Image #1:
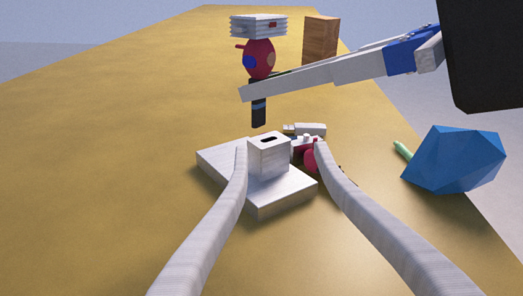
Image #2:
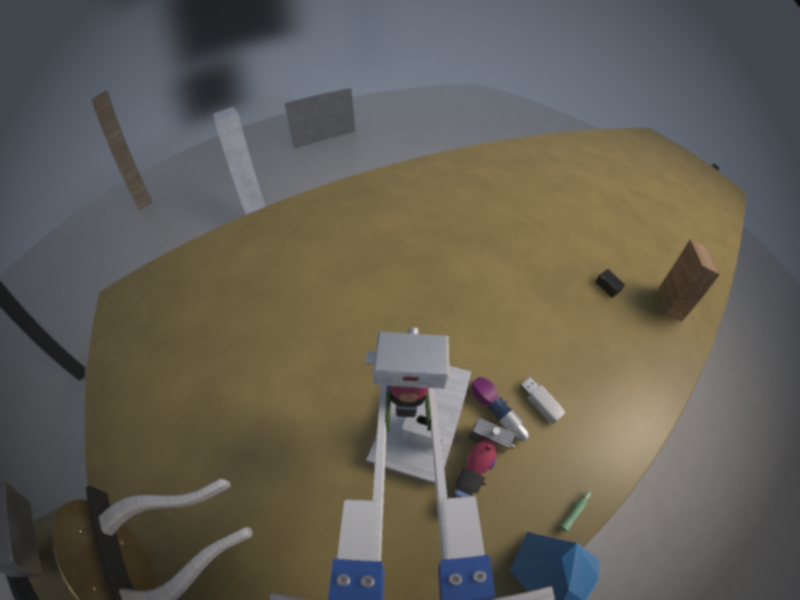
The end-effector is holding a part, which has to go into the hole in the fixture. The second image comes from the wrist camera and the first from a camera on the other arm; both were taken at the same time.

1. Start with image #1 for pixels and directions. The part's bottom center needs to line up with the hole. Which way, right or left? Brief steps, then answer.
Bottom at (258,125), hole at (268,139)
Gap along the axis ≈ 16.1 mm
Pushed straight in, it lands at (258,146)
Its miss has a component of 10.5 px left
Scale that way ≈ 1.37 px/mm
Offset = 10.5 / 1.37 = 7.7 mm
Final answer: right
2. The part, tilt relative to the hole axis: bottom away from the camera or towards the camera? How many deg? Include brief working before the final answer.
If it were straight, the part would be seen about 66° from end-on
It's seen about 69° from end-on
Its upper end leans 69 - 66 = 3° away from the camera, so its bottom points towards the camera
Final answer: towards, 3°
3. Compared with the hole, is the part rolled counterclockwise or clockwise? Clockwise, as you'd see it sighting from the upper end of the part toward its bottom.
counterclockwise
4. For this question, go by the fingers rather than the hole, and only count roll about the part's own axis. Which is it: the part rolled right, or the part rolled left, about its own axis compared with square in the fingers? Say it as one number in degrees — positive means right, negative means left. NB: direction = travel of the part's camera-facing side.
-5
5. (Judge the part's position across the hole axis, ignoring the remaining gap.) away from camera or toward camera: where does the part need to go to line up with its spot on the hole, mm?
away from camera, 11.5 mm
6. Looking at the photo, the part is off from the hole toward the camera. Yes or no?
Yes
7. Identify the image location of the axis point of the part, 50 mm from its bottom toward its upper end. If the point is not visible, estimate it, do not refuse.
(259,51)
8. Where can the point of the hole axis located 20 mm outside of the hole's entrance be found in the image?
(269,114)
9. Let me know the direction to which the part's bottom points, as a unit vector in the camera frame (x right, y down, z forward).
[-0.01, 0.90, 0.43]
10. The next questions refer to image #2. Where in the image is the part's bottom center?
(405,414)
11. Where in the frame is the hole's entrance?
(426,421)
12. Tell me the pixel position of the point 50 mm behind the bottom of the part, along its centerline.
(409,376)
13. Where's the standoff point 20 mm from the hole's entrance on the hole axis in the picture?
(428,411)
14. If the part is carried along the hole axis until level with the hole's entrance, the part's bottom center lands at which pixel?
(405,422)
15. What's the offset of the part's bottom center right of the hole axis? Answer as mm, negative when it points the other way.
-13.7
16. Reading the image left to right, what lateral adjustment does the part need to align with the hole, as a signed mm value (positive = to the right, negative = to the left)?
+13.7 mm
